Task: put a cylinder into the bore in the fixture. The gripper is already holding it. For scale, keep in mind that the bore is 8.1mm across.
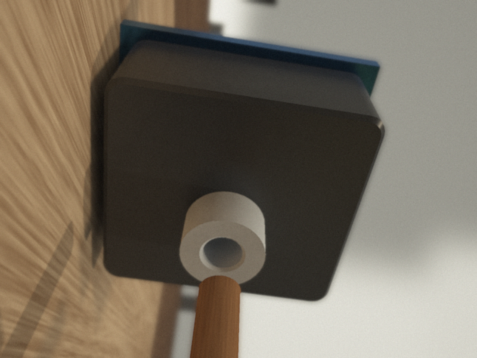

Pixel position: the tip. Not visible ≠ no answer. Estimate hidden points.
(219, 287)

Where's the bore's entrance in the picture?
(222, 254)

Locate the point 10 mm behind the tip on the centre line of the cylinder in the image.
(216, 330)

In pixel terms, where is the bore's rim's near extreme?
(223, 239)

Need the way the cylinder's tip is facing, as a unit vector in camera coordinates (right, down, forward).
[0.02, -0.54, 0.84]

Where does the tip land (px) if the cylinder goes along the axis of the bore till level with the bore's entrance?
(222, 254)

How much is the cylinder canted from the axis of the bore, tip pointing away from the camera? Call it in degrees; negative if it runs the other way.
0
